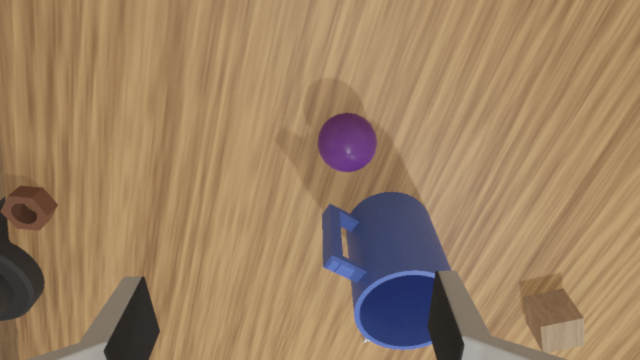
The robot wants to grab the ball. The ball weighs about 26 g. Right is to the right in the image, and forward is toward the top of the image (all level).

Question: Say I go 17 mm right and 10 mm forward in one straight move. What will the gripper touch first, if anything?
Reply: Nothing
